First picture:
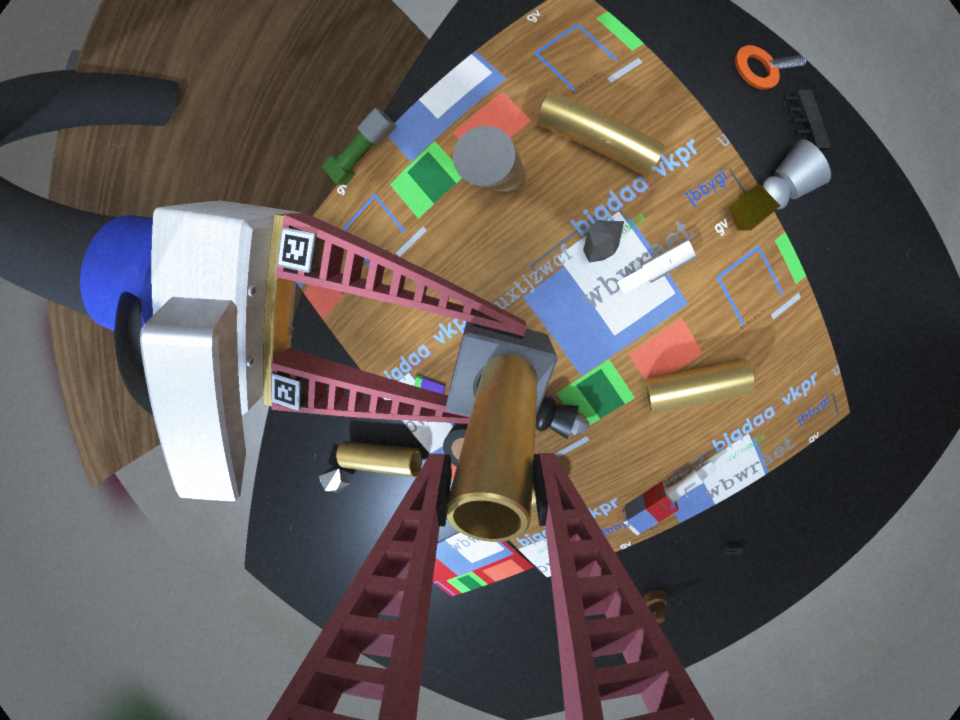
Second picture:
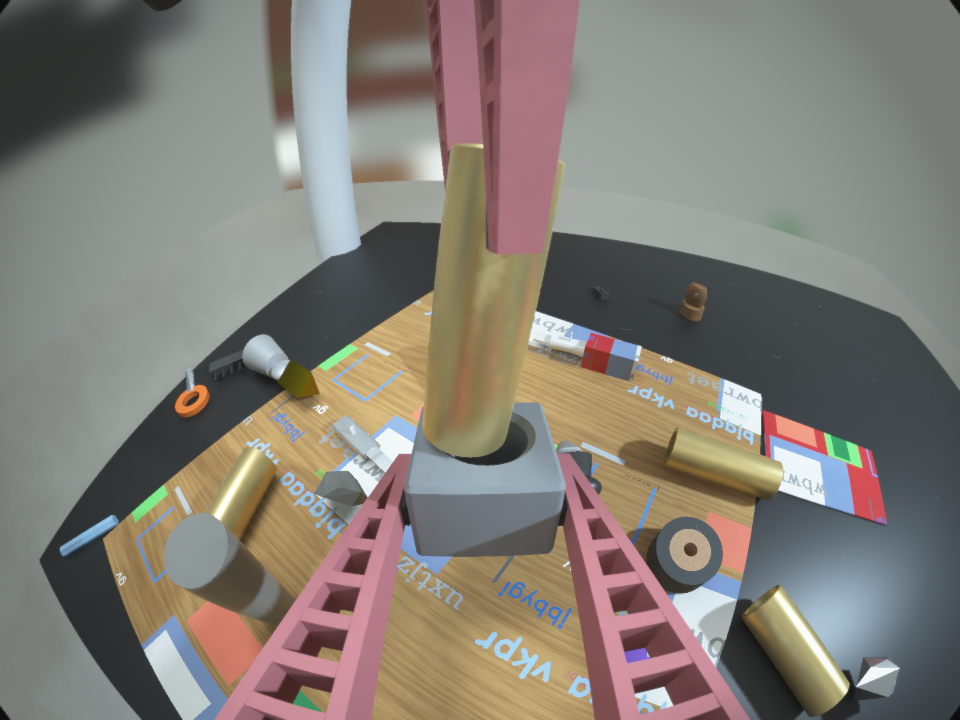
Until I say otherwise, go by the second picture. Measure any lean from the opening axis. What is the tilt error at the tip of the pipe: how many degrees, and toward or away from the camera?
5° away from the camera
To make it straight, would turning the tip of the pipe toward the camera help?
Yes
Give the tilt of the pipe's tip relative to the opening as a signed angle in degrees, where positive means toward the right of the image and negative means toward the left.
-8°
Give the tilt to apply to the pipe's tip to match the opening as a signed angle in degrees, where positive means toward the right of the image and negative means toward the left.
+8°
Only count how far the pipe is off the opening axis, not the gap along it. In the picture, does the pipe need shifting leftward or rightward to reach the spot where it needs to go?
It needs shifting rightward.
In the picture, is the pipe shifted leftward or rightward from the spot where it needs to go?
It's shifted leftward.
